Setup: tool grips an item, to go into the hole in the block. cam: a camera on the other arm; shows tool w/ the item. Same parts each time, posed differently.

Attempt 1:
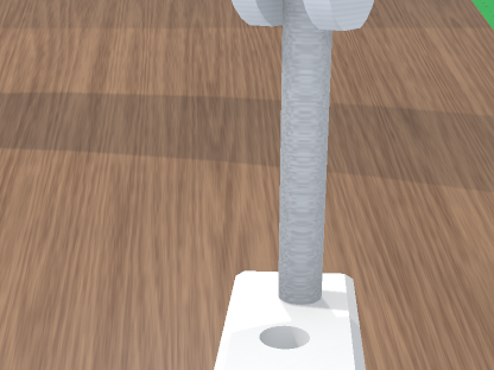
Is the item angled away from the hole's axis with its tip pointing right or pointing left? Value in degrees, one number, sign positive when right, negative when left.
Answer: 0.0

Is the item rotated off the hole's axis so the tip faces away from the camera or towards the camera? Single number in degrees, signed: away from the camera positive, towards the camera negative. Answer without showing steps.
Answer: -0.2
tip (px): (299, 295)
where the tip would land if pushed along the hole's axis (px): (299, 296)
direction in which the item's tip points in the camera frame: [-0.02, 0.92, 0.39]

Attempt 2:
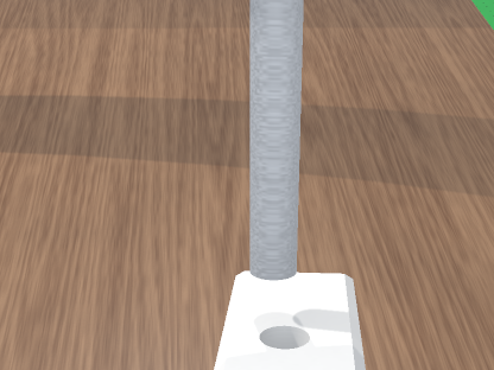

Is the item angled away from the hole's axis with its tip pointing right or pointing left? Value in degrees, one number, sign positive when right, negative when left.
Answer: 0.0

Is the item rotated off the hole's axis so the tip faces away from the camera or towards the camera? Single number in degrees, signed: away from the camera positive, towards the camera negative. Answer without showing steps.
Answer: 0.0
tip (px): (273, 271)
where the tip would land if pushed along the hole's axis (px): (272, 314)
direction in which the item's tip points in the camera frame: [-0.02, 0.92, 0.40]

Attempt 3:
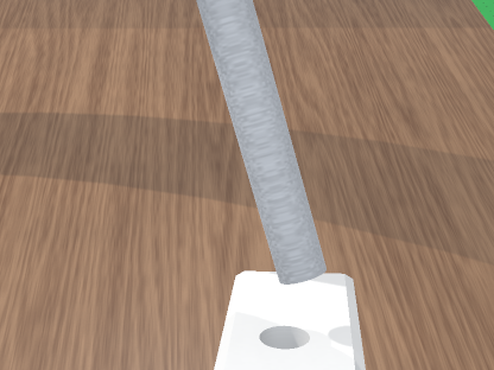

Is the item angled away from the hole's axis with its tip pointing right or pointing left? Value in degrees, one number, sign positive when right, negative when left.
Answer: 16.9

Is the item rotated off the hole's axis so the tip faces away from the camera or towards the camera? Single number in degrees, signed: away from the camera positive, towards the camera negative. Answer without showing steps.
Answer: -7.1
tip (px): (302, 275)
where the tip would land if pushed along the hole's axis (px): (301, 330)
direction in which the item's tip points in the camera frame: [0.27, 0.93, 0.27]

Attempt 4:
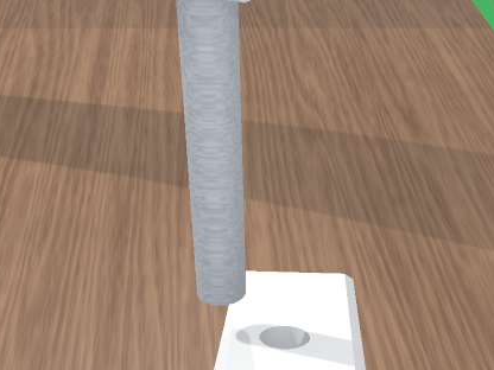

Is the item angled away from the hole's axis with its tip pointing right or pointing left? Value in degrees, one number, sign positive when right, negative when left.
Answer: 1.1

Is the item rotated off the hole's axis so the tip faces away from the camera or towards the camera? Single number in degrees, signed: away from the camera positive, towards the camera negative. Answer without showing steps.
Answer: 10.0
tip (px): (221, 291)
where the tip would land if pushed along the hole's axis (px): (222, 329)
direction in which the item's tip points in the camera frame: [-0.01, 0.83, 0.55]

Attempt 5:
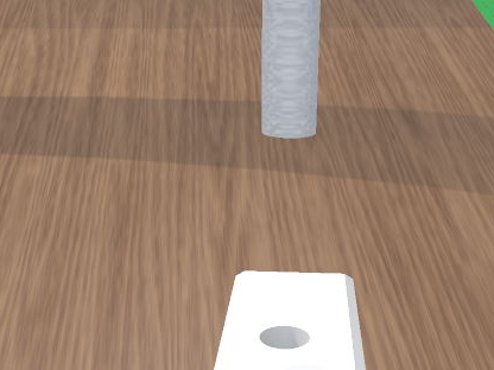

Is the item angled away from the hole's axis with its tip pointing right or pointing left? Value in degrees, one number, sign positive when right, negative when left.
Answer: 0.0

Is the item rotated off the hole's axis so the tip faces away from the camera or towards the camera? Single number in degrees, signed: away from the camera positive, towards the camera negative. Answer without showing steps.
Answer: 0.0
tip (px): (288, 132)
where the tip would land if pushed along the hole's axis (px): (284, 337)
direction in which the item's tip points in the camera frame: [-0.02, 0.92, 0.40]

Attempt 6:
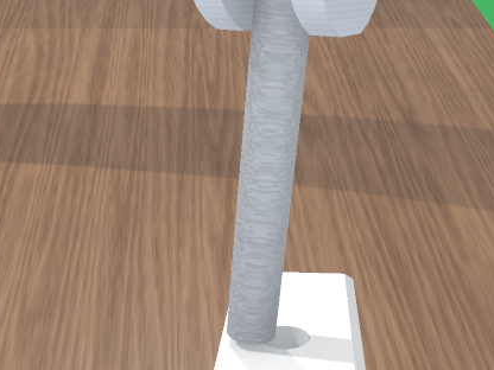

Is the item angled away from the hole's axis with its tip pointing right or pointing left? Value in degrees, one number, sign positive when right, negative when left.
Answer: -5.0

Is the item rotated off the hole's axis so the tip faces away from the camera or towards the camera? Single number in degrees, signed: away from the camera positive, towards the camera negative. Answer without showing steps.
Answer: 1.7
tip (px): (251, 332)
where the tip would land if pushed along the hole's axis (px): (251, 339)
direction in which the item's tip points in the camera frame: [-0.11, 0.90, 0.42]

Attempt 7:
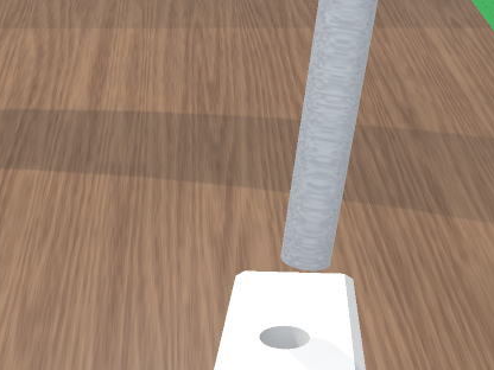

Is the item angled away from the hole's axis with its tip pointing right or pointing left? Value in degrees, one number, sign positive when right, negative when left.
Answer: -7.0

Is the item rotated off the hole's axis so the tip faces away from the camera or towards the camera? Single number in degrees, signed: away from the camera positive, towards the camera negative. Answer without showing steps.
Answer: 1.8
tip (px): (305, 260)
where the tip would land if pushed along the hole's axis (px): (303, 334)
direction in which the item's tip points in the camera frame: [-0.14, 0.89, 0.42]

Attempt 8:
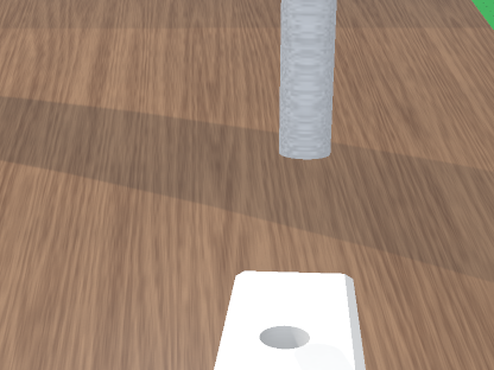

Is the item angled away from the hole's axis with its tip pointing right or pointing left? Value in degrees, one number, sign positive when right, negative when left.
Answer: 0.0

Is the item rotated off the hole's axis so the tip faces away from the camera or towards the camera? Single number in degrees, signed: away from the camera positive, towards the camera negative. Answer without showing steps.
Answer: 0.0
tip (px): (304, 153)
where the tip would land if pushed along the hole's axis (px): (299, 323)
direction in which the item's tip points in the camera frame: [-0.02, 0.92, 0.40]
